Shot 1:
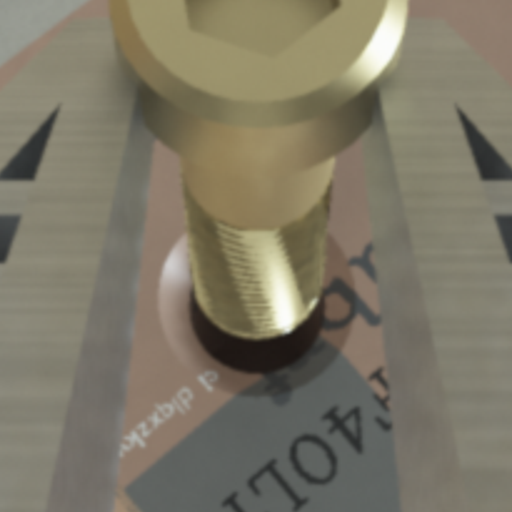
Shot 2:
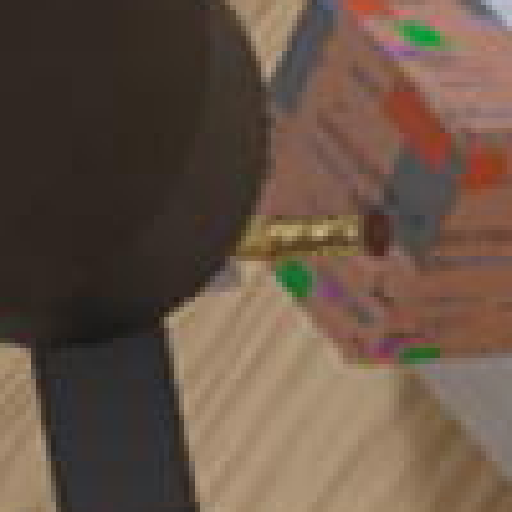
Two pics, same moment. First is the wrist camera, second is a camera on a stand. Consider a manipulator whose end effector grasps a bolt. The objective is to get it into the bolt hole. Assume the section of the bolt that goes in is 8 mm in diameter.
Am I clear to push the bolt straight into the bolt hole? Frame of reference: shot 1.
Yes. It's lined up and straight, so push it straight in.
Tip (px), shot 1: [256, 275]
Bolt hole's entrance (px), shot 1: [257, 297]
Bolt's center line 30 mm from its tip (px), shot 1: [257, 87]
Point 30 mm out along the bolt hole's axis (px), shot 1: [256, 124]
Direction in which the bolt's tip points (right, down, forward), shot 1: [0.00, 0.46, 0.89]
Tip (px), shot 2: [349, 236]
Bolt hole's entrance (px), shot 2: [369, 235]
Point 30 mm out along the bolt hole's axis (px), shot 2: [236, 239]
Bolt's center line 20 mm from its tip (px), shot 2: [261, 238]
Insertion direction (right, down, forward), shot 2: [0.67, -0.12, 0.73]
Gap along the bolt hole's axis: 4.6 mm
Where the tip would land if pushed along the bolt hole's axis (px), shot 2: [369, 236]
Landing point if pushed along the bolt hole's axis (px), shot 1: [256, 296]
